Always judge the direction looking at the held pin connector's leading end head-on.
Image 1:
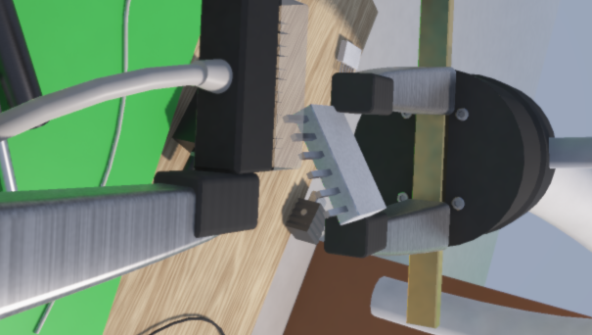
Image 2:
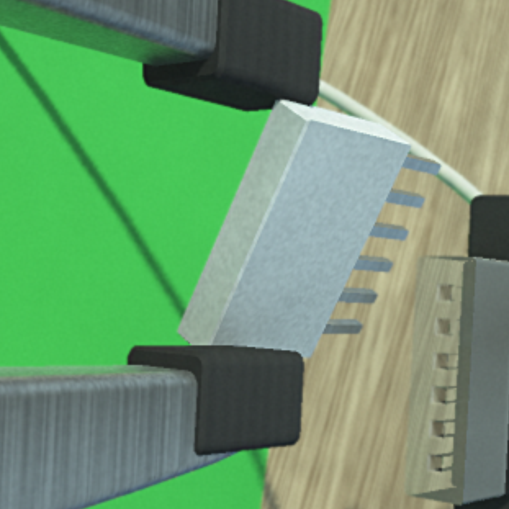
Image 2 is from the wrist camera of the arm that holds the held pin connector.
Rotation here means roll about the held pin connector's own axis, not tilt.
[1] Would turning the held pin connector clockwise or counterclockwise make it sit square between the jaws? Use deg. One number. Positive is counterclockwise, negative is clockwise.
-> -29.0

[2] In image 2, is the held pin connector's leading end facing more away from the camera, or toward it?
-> Away
